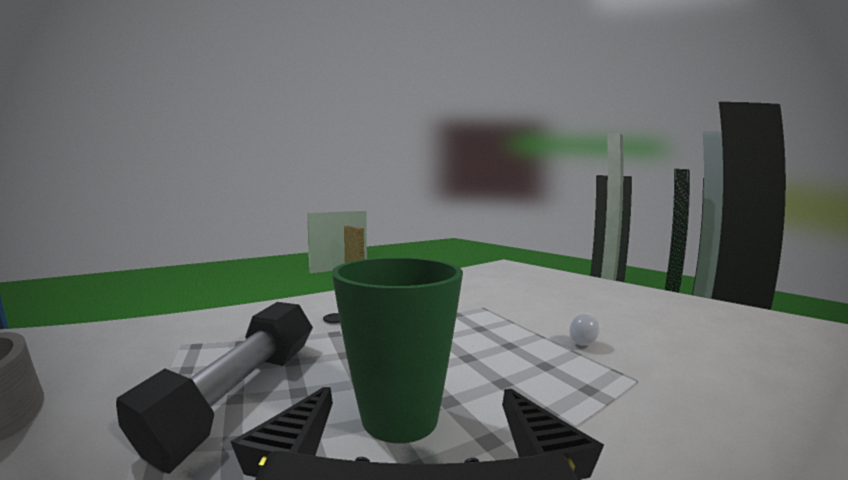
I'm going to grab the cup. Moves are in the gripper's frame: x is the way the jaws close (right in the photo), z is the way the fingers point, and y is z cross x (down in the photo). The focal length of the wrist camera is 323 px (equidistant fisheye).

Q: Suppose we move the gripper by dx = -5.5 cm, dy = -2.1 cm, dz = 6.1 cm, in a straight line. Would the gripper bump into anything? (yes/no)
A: yes

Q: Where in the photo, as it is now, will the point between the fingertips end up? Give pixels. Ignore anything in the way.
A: (333, 313)

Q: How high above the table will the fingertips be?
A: 7.2 cm

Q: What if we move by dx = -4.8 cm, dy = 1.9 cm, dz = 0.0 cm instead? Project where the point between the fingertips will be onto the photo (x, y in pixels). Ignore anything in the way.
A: (325, 423)

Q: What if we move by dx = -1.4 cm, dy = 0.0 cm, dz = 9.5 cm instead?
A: (400, 325)

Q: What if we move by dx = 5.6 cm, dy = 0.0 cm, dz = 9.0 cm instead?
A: (492, 327)

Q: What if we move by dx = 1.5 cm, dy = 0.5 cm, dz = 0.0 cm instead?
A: (448, 407)
